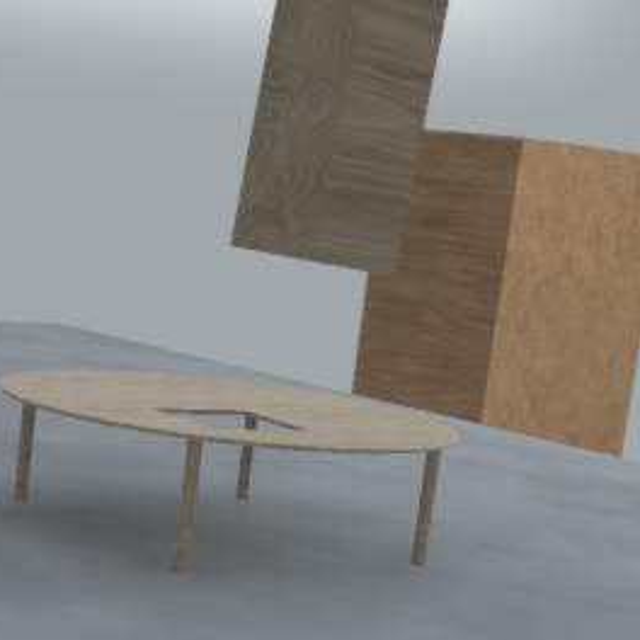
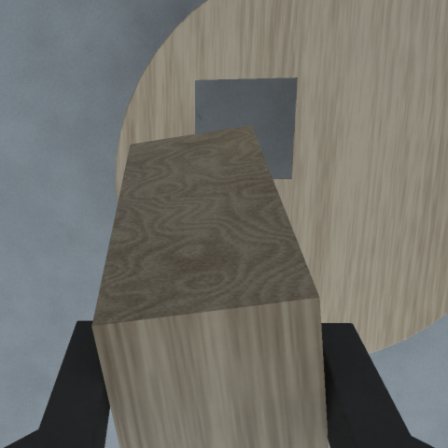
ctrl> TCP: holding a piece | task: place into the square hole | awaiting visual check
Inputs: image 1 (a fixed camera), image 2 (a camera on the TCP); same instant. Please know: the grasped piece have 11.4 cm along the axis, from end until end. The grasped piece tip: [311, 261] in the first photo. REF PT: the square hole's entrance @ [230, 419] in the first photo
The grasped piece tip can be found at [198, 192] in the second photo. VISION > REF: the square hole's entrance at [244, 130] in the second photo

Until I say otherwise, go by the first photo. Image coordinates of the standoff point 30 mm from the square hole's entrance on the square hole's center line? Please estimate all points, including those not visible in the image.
[241, 329]

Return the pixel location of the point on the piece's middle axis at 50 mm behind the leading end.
[342, 104]

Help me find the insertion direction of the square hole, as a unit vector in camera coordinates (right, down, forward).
[-0.11, 0.97, 0.21]

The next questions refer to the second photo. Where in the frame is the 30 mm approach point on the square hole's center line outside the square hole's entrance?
[252, 144]

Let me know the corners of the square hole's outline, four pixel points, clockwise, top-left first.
[195, 80], [297, 77], [292, 178], [194, 180]

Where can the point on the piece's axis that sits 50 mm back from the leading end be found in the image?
[203, 256]

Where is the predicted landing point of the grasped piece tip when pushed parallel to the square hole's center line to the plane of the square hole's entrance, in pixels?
[194, 158]

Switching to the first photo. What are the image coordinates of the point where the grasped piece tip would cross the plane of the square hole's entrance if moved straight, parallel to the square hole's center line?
[289, 430]

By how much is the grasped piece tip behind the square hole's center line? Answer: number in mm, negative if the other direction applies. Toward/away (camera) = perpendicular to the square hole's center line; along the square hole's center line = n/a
-9

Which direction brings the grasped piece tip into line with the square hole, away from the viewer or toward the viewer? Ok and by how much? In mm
Away, 9 mm

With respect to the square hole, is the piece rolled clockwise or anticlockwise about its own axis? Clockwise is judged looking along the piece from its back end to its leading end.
Anticlockwise

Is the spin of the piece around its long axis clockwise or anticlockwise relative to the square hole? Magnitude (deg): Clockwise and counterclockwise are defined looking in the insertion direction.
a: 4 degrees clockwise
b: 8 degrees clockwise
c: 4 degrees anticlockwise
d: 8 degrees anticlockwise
d

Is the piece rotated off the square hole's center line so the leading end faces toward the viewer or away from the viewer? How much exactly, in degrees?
Toward, 3 degrees

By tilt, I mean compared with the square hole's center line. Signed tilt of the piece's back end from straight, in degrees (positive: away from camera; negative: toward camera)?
+3°

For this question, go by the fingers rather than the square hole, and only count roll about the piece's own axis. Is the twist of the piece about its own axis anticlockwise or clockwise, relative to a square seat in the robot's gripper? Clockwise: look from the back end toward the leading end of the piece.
Anticlockwise

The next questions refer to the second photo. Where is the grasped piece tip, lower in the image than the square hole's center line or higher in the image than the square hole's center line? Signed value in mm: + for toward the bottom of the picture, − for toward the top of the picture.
11
